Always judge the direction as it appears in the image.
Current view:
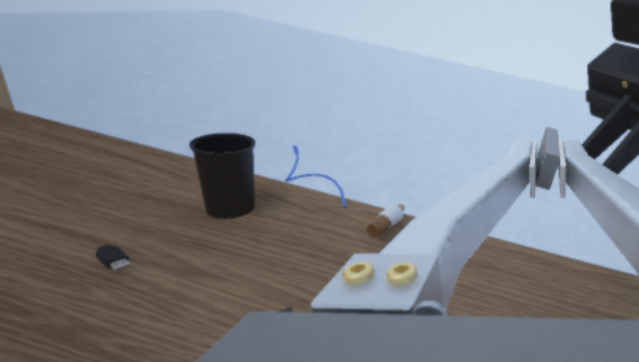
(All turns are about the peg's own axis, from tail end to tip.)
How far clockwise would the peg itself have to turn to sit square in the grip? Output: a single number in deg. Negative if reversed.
-17
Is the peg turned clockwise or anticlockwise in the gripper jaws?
Clockwise
